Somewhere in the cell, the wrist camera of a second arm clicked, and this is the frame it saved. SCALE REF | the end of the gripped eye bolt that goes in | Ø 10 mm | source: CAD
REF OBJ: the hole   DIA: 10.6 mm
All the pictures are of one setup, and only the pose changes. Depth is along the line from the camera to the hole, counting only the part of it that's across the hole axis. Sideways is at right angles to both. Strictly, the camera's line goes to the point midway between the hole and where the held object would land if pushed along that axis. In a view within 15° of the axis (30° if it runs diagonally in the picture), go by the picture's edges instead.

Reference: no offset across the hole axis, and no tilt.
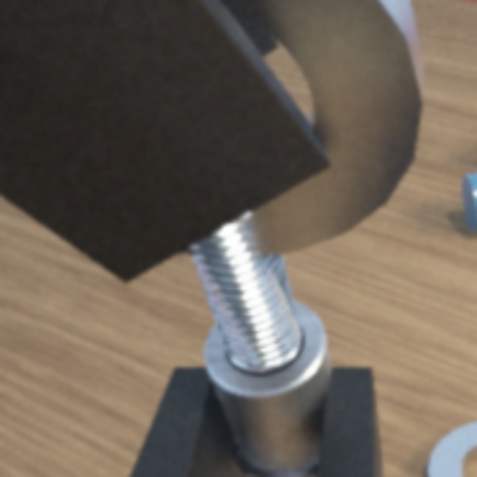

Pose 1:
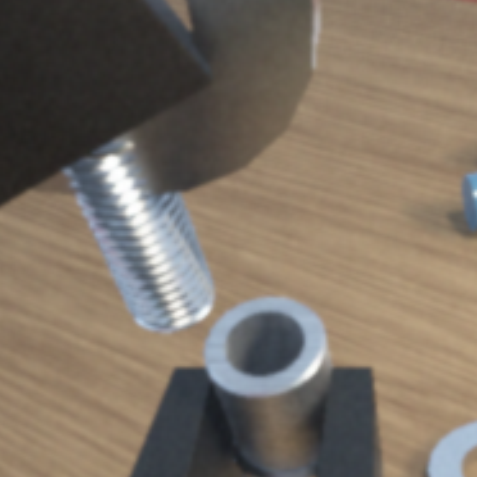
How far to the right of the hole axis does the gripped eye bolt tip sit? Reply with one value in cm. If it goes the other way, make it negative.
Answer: -0.86
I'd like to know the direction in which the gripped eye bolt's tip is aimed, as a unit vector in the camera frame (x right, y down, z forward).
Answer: [0.00, 0.60, 0.80]

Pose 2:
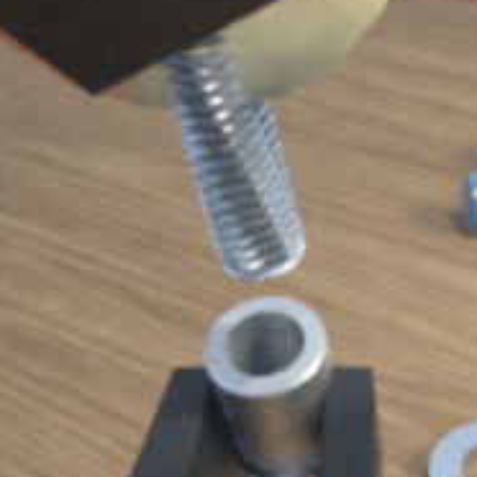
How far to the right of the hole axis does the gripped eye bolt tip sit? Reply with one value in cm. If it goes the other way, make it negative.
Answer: 0.28
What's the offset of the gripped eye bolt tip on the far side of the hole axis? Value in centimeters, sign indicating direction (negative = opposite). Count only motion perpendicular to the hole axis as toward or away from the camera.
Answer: -0.10
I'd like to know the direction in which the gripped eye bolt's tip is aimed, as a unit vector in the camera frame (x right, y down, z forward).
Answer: [0.08, 0.76, 0.65]

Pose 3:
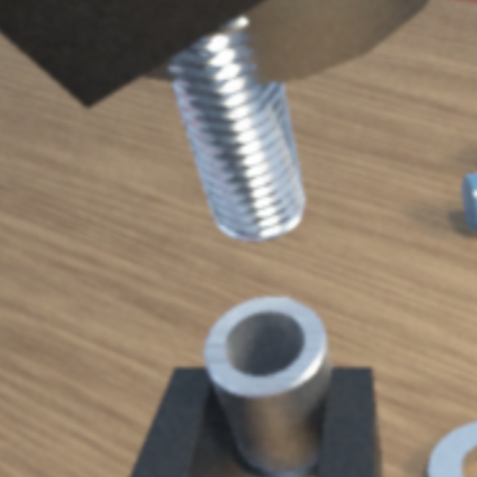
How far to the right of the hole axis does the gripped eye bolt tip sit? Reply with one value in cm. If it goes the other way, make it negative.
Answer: 0.37
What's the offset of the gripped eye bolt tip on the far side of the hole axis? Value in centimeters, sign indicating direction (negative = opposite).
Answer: -0.20
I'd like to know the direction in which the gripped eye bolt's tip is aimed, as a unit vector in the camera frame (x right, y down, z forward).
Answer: [-0.03, 0.55, 0.84]

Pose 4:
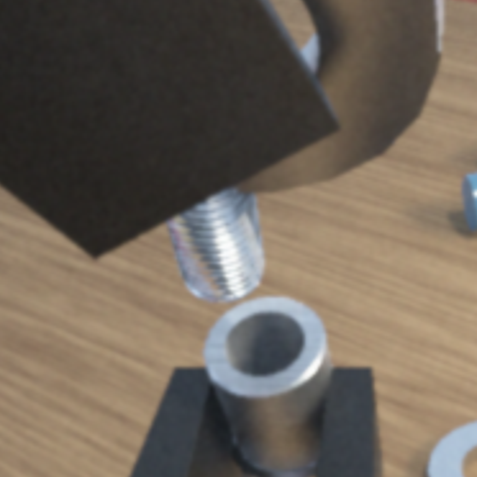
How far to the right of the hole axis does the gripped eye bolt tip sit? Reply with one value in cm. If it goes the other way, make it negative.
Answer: -0.21
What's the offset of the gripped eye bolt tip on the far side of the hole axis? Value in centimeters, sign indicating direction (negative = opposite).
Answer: 0.35
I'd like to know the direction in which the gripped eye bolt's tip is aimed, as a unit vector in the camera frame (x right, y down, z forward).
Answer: [-0.13, 0.46, 0.88]

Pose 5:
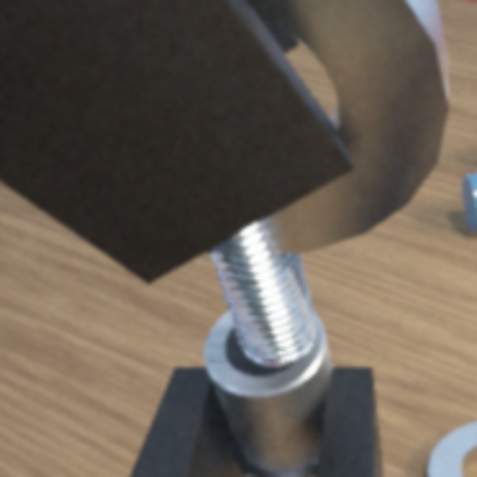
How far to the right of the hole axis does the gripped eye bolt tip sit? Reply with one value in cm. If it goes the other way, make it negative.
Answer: 0.20
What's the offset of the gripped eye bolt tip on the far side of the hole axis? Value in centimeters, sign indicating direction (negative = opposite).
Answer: 0.00
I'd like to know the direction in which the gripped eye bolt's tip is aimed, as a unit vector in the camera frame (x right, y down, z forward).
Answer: [-0.01, 0.58, 0.82]

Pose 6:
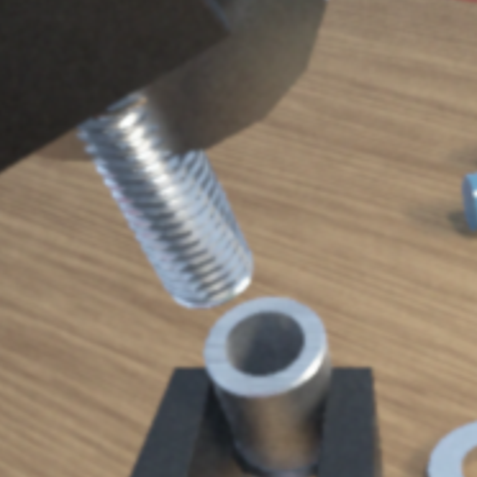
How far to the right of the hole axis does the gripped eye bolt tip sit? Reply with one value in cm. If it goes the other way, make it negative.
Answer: -0.35
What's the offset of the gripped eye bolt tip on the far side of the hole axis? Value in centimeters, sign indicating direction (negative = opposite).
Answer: -0.35
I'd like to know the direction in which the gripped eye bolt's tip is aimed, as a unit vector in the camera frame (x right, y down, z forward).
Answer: [0.10, 0.59, 0.80]

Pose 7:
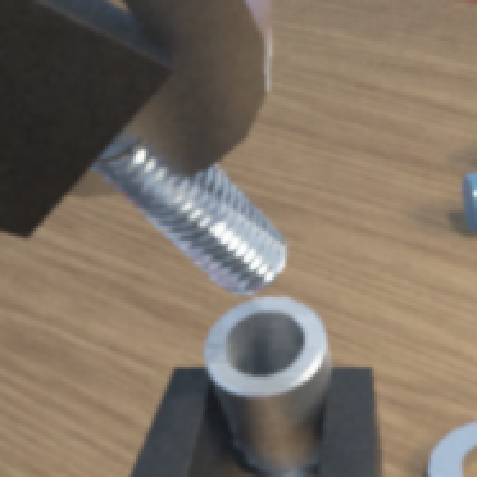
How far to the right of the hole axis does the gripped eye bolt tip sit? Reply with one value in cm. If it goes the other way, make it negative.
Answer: 0.15
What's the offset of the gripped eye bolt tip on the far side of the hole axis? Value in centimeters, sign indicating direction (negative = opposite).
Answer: 0.51
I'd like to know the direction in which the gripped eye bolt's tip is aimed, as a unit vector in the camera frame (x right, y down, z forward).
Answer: [0.31, 0.46, 0.83]
